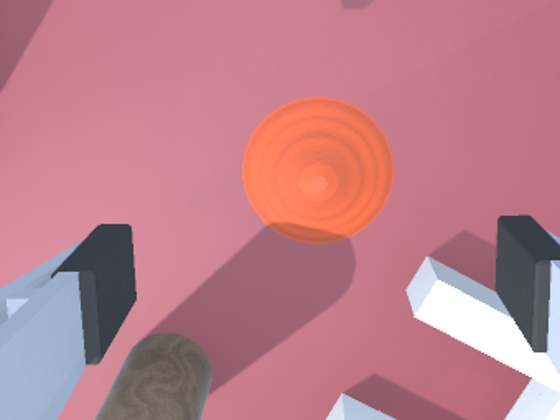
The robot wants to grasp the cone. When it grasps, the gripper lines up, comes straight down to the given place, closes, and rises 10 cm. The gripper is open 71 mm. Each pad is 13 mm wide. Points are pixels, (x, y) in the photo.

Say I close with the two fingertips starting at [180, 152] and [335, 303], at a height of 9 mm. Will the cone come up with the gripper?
No.
